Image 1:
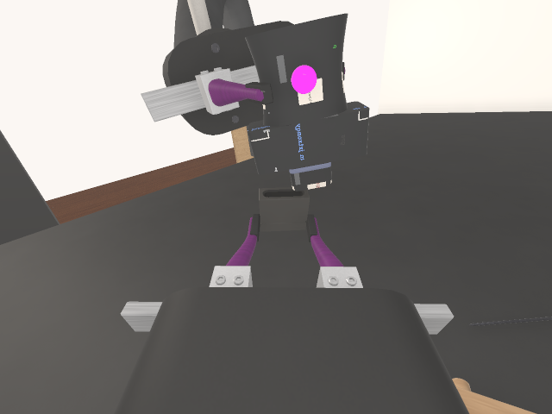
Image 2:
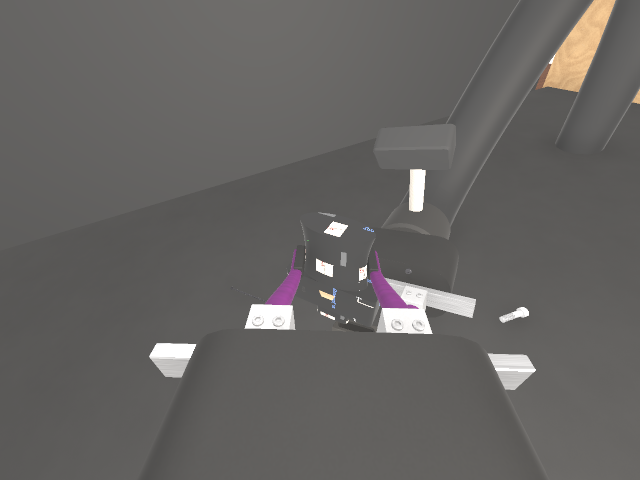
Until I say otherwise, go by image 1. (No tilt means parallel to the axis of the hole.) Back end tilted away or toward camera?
away
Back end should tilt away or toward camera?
toward
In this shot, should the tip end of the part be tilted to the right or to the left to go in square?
It should be tilted to the left.
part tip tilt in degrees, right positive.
12
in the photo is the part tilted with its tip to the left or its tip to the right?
right
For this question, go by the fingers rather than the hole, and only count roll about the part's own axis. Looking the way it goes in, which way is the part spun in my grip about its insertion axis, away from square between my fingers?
Clockwise
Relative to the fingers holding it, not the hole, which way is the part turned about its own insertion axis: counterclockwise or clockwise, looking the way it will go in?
Clockwise
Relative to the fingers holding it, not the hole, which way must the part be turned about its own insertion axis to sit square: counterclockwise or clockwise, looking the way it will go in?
Counterclockwise
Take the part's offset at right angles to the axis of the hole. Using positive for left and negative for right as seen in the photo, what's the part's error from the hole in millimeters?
-16.9 mm
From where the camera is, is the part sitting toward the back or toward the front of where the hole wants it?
back
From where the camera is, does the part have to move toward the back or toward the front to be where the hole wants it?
front
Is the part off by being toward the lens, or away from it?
Away from the lens, 3.1 mm.
